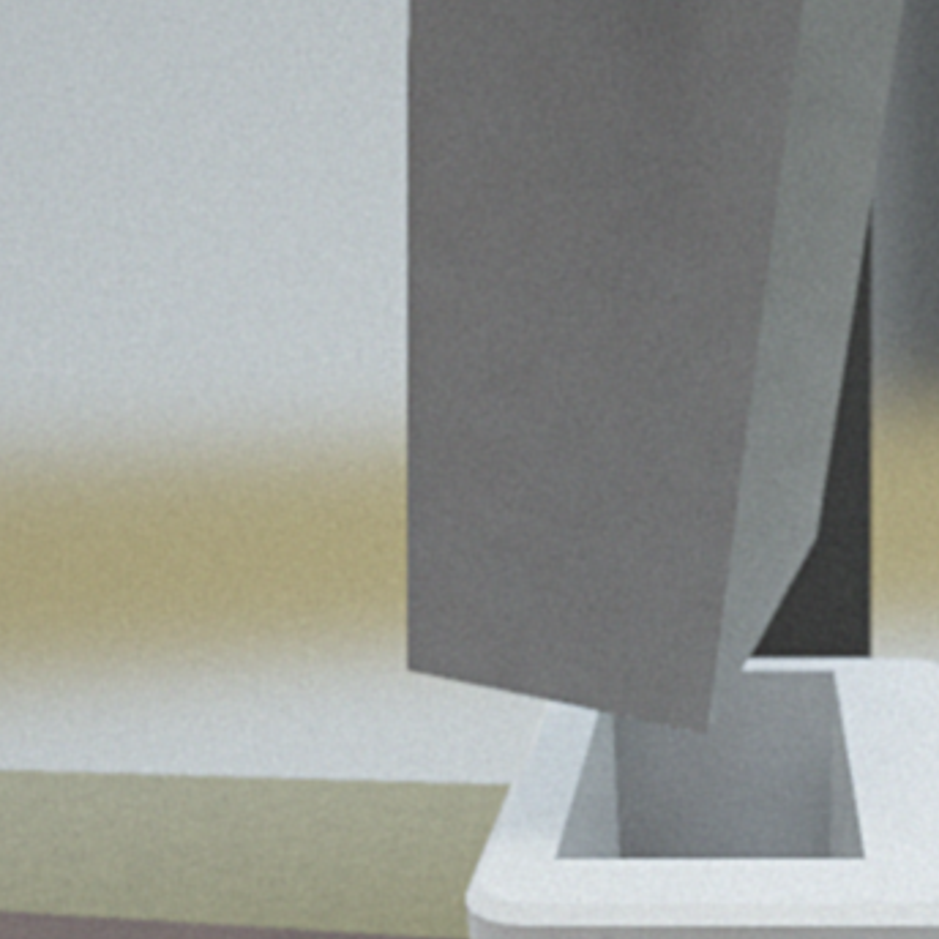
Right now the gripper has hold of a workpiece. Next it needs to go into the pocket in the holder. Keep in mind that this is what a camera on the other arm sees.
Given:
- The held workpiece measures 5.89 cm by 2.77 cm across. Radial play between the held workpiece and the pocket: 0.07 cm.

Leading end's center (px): (641, 595)
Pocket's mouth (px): (717, 749)
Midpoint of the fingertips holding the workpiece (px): (682, 15)
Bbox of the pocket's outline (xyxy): [553, 669, 866, 860]
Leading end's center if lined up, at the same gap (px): (715, 590)
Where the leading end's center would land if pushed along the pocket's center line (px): (647, 755)
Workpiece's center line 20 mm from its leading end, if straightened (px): (634, 391)
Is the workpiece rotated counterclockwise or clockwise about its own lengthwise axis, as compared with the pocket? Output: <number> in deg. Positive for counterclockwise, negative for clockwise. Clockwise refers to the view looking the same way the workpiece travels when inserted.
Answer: -11
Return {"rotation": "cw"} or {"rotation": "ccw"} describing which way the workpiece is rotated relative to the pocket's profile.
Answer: {"rotation": "cw"}
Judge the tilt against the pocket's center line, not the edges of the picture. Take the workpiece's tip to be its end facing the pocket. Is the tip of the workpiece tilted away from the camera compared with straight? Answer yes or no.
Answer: yes
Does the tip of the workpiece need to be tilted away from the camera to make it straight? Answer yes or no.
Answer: no
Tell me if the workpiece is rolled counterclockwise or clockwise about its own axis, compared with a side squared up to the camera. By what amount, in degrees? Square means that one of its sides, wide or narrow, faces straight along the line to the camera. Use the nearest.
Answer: 13° clockwise
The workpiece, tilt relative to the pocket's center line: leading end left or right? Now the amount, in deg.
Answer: 8° left
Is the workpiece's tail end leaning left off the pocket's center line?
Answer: No
